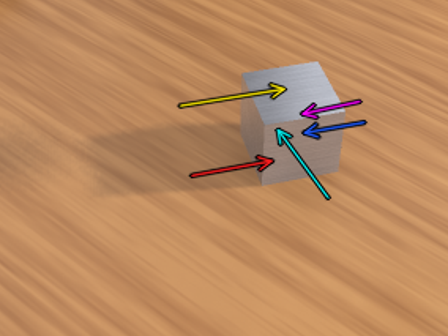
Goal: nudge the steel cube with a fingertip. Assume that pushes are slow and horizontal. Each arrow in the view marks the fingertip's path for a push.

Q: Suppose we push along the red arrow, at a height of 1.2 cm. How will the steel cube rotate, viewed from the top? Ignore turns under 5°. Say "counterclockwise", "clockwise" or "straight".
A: counterclockwise
